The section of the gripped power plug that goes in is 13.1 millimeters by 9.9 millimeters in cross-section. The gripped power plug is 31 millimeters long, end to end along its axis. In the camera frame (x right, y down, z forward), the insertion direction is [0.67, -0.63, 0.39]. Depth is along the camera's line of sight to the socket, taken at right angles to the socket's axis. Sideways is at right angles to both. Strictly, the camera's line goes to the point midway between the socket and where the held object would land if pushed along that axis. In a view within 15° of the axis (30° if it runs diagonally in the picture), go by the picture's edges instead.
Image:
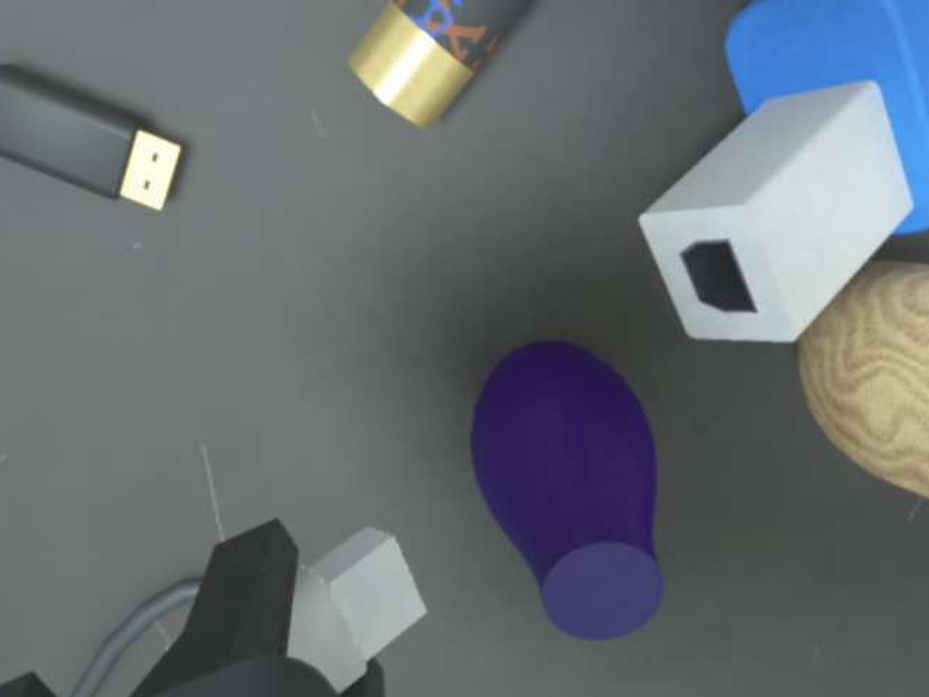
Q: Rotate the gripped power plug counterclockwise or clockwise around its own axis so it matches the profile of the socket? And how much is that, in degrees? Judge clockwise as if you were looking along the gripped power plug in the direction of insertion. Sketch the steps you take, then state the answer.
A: Across its tip, its midline runs from (373, 527) to (407, 601)
Matched to the socket, that would run from (372, 526) to (408, 602)
So it's rolled about 2° clockwise
Final answer: counterclockwise, 2°

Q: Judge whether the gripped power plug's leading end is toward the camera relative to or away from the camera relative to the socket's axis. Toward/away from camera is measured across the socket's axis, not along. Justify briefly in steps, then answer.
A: Tip at (390, 565), socket at (716, 277)
Gap along the axis ≈ 82.0 mm
Pushed straight in, it lands at (718, 242)
Its miss has a component of 26.3 px toward the camera
Scale that way ≈ 4.02 px/mm
Offset = 26.3 / 4.02 = 6.5 mm
Final answer: toward

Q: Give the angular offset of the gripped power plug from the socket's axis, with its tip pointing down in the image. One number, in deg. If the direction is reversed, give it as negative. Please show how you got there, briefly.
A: Tip at (390, 565)
10 mm back along its center line: (336, 607)
If it were straight, that would be at (340, 614)
The difference has a component of 8.5 px up in the image
At about 7.38 px/mm, that's 8.5 / 7.38 = 1.2 mm
Its tail end leans asin(1.2 / 10) = 7° that way, so its tip points down in the image
Final answer: 7

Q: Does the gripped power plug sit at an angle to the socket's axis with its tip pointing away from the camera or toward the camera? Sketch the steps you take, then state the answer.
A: If it were straight, the gripped power plug would be seen about 73° from end-on
It's seen about 69° from end-on
Its tail end leans 73 - 69 = 4° toward the camera, so its tip points away from the camera
Final answer: away

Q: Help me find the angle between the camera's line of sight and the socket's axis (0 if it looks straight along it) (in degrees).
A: 49°

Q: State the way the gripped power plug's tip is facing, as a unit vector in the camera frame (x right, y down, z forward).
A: [0.73, -0.52, 0.45]
